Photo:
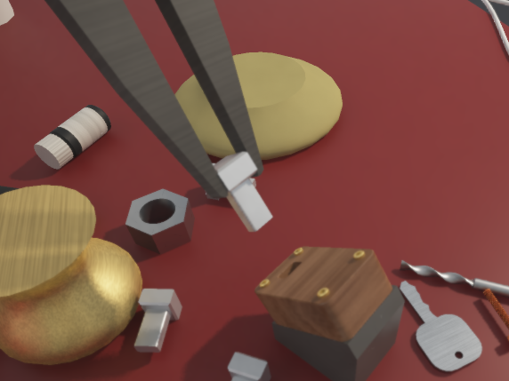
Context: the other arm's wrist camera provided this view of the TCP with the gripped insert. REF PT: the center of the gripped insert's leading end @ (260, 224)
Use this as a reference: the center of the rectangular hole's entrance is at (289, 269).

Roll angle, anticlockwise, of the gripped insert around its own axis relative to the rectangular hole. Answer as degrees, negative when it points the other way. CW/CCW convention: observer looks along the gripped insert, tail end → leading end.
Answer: 0.0
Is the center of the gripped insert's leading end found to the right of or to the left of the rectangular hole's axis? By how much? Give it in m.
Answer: 0.0000 m
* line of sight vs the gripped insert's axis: 72.8°
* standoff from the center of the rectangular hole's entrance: 0.0251 m
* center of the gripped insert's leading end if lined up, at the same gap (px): (260, 224)
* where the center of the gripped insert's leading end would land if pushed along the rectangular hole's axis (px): (289, 269)
